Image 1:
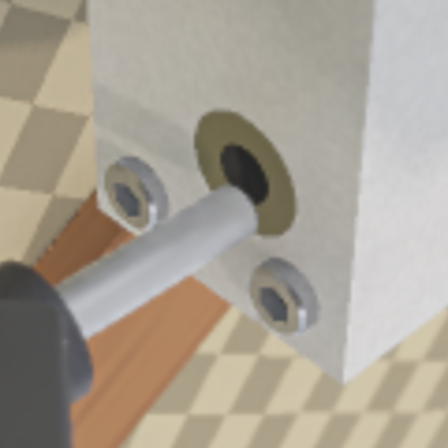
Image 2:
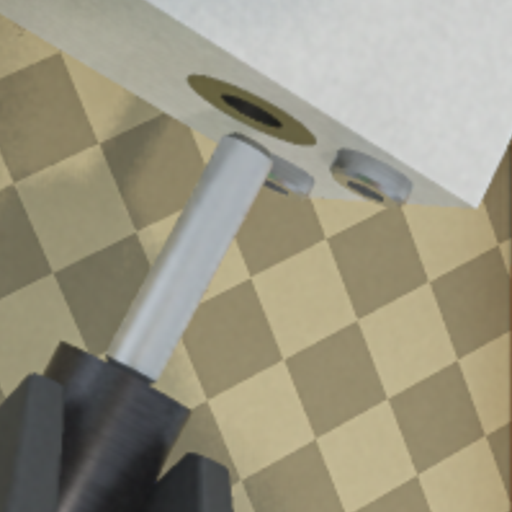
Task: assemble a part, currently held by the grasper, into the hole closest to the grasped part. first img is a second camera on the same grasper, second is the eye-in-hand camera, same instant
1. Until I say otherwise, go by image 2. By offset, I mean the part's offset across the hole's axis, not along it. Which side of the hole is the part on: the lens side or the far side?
the lens side

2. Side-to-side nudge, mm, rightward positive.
-1.0 mm

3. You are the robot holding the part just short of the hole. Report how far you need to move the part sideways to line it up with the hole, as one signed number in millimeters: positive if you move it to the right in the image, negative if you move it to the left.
-1.0 mm

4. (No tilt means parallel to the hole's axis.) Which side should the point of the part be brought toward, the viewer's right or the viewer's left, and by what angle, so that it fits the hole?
The viewer's left, 2.1°

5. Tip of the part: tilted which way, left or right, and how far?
2.1° to the right

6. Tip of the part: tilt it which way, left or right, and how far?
2.1° to the left
